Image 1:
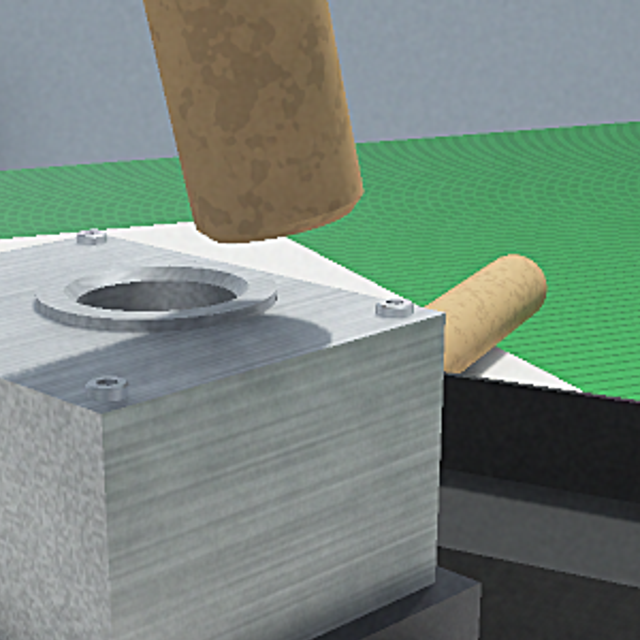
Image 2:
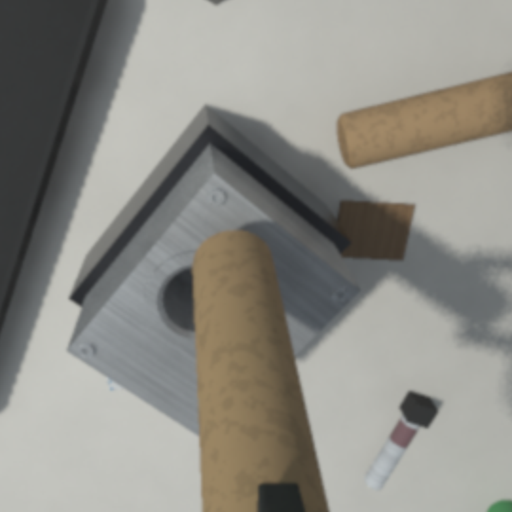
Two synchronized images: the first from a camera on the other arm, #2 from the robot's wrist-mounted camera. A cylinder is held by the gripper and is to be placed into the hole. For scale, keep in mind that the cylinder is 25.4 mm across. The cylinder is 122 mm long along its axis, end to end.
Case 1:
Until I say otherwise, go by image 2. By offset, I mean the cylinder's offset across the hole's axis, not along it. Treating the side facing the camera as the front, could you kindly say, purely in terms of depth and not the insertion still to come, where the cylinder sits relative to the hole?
In front of it

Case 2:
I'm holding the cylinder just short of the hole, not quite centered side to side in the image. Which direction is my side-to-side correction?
Leftward.

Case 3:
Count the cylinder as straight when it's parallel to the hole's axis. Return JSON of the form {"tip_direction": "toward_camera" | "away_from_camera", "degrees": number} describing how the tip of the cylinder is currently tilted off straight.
{"tip_direction": "toward_camera", "degrees": 11.7}

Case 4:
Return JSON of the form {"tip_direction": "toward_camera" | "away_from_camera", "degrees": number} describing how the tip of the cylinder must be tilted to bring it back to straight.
{"tip_direction": "away_from_camera", "degrees": 11.7}

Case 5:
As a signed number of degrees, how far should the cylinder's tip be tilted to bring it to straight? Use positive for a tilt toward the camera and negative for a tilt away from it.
-11.7°
